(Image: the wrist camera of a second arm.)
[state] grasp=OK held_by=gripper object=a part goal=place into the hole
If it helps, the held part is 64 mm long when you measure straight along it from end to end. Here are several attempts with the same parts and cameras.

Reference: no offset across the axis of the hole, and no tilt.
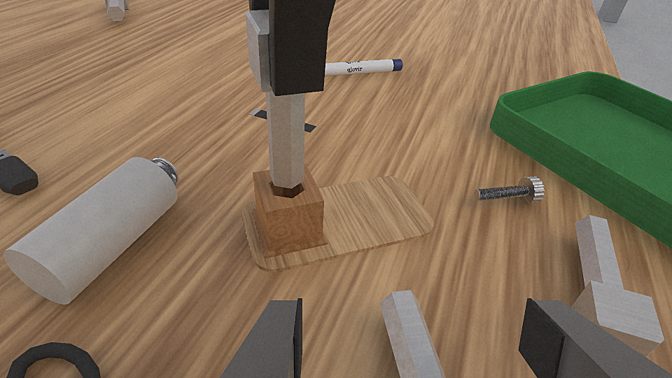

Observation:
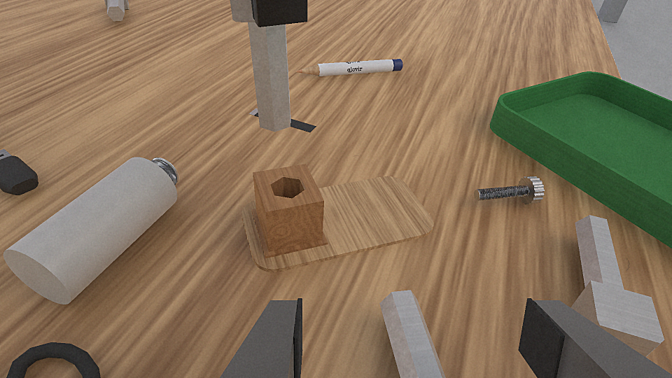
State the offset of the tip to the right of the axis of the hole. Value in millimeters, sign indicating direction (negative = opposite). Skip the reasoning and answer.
-4
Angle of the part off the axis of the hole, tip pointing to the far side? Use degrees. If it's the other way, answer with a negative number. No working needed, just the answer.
1
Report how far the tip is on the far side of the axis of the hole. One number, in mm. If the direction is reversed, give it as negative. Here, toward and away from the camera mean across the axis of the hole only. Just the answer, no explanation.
16
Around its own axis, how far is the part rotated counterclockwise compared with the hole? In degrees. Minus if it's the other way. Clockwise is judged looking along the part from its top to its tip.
-16
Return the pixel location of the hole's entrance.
(287, 186)
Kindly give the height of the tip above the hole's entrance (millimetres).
21 mm

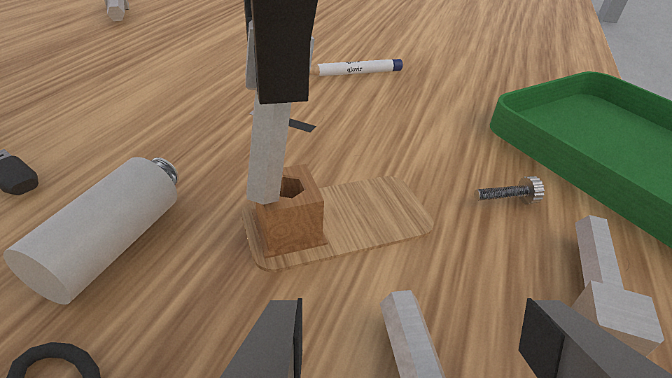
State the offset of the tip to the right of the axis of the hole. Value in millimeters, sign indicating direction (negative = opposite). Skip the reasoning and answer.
-10
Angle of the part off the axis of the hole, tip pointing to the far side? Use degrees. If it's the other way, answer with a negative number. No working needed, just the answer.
-13
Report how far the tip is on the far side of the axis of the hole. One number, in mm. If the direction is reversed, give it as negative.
-8
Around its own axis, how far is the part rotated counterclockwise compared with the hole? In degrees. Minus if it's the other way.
-10
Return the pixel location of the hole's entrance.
(287, 186)
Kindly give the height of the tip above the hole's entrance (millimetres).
2 mm

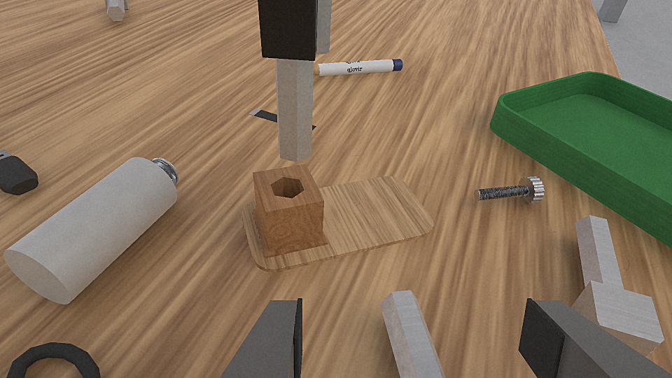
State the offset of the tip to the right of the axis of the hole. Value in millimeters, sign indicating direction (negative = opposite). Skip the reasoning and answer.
3
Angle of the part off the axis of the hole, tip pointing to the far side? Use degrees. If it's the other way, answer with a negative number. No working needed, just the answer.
0
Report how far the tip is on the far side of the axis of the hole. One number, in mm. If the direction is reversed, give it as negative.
4
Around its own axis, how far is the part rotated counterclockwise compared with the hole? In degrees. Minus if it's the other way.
-8
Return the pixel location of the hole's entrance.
(287, 186)
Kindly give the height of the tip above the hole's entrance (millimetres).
15 mm

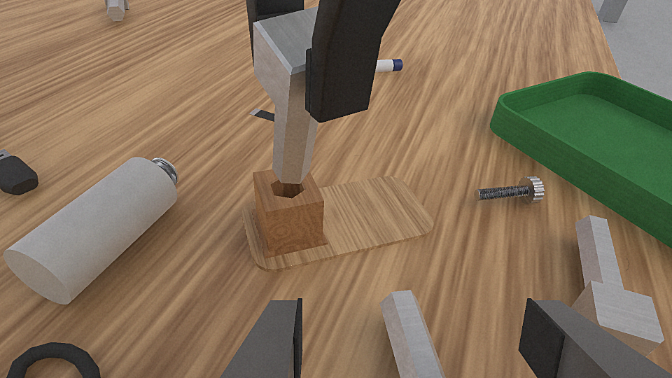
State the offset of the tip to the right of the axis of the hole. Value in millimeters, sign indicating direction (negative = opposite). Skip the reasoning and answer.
2
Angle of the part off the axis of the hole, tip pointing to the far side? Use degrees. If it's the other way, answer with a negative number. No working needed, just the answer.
20
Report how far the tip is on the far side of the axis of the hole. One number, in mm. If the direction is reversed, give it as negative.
-6
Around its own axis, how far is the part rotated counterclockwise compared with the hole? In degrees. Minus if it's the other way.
14
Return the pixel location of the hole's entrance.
(287, 186)
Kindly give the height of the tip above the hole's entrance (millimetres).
13 mm

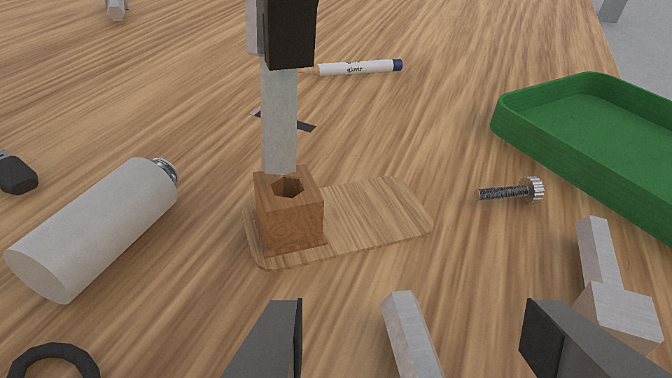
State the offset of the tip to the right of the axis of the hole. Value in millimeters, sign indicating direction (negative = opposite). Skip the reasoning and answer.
-3
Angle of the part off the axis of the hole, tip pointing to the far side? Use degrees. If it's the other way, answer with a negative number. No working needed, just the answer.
-21
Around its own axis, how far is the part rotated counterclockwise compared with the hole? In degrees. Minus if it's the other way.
1
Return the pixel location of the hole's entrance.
(287, 186)
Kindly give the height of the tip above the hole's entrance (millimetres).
8 mm

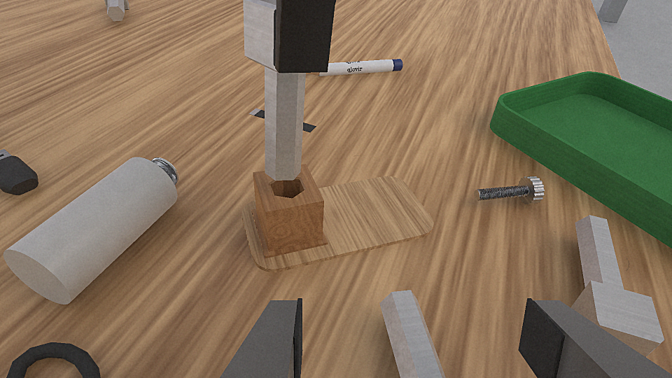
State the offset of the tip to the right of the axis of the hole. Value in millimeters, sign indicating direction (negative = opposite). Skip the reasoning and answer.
-2
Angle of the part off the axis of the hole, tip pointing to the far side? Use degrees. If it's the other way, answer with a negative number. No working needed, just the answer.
-7
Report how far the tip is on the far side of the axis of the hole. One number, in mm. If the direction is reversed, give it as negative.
-1
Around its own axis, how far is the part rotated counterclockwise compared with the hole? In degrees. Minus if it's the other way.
22
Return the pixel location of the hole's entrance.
(287, 186)
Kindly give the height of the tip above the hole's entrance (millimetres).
8 mm

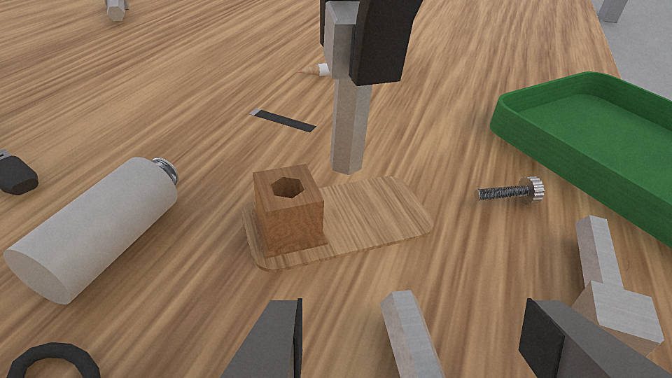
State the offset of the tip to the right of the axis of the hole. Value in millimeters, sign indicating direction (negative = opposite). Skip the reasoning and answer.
24
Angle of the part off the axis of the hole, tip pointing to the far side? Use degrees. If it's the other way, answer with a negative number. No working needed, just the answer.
1
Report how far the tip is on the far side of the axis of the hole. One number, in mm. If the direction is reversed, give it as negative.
8
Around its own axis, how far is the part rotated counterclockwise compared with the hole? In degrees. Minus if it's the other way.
-11
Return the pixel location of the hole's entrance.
(287, 186)
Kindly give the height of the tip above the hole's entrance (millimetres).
6 mm
